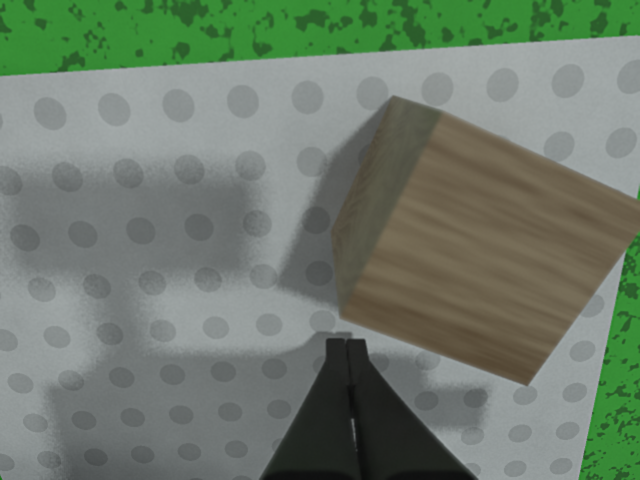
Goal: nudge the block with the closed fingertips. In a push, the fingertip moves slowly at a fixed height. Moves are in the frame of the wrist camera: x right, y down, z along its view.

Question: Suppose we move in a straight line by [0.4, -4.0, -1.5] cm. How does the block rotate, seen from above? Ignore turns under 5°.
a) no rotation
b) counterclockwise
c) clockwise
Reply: c

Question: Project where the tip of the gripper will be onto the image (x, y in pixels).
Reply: [363, 213]

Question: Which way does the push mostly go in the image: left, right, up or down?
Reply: up

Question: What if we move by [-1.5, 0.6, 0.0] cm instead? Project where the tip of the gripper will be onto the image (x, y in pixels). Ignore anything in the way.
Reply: [293, 374]
